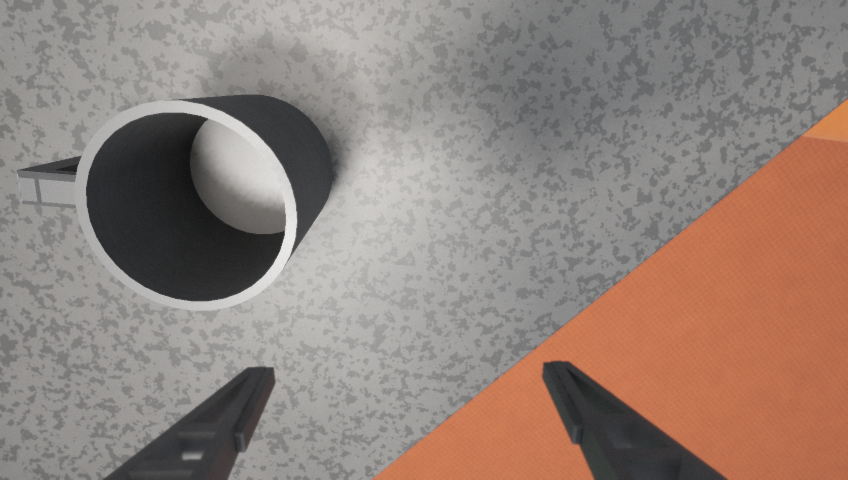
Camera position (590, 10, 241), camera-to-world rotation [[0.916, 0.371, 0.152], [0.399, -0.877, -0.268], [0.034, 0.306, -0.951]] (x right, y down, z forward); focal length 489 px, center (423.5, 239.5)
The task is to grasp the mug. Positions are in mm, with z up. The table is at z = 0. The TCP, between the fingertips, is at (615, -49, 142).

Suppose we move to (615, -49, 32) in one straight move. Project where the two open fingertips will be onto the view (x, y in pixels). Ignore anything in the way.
(338, 233) and (477, 232)

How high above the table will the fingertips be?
32 mm

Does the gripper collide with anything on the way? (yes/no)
yes

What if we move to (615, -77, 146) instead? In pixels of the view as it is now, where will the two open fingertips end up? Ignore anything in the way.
(234, 477) and (492, 470)

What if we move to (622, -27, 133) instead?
(341, 284) and (597, 281)

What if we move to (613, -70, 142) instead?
(240, 441) and (495, 434)

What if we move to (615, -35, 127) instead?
(308, 295) and (550, 292)
